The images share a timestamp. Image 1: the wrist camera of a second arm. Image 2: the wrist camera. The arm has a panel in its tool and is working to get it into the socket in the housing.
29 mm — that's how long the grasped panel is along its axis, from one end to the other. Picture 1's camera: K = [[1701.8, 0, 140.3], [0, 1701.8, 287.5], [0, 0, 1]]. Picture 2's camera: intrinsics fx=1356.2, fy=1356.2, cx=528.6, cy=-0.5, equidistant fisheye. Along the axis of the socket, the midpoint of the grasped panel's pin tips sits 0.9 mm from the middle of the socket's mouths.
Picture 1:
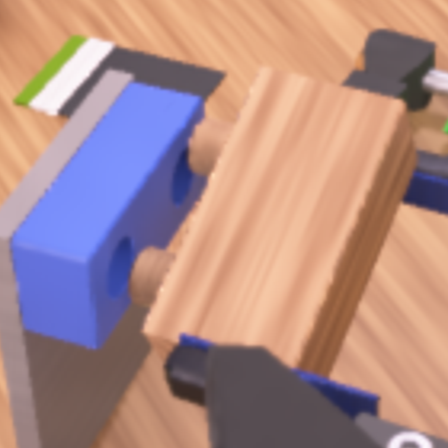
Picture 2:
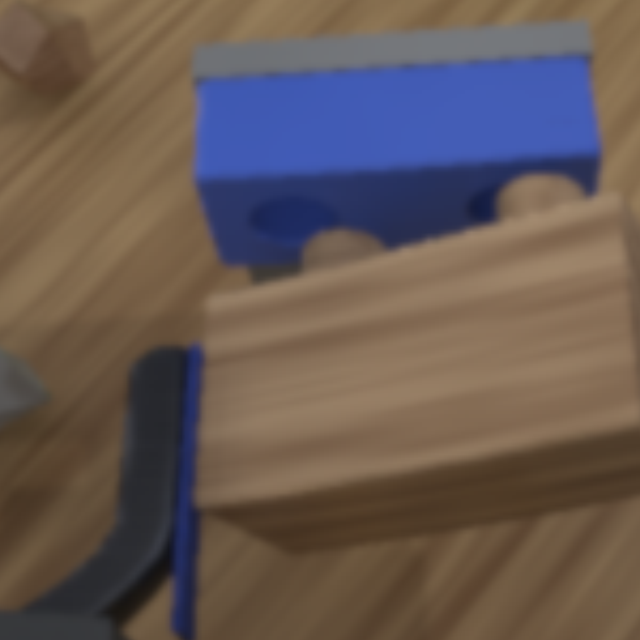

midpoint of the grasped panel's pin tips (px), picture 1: (169,208)
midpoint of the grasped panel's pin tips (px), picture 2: (439,221)
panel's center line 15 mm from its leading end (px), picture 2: (441,358)
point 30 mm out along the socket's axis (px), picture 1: (352,270)
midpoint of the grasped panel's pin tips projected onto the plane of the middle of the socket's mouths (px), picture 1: (163,206)
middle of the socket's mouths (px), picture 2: (402,214)
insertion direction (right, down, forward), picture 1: [-0.91, -0.24, 0.35]
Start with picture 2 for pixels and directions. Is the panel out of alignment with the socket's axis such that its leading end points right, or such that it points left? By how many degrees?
3° right
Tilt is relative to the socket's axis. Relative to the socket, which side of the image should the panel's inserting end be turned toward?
Left
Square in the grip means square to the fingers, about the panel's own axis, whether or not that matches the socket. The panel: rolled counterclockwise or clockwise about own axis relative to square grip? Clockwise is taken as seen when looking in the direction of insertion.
counterclockwise
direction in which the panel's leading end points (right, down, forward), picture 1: [-0.88, -0.27, 0.38]
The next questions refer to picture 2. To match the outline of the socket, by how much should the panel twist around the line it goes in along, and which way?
Clockwise, 25°.
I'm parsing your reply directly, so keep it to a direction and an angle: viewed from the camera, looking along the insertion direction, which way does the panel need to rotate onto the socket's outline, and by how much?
clockwise 25°
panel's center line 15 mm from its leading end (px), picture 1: (264,235)
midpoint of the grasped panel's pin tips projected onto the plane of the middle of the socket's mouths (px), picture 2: (439,213)
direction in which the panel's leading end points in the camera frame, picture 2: [-0.05, -0.76, 0.65]
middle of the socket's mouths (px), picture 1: (153,220)
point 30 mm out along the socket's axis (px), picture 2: (421,501)
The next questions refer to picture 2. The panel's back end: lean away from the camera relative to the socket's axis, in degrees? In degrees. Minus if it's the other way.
0
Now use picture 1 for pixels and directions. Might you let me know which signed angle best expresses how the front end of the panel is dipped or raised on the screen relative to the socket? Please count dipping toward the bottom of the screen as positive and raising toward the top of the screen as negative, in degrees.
-2°
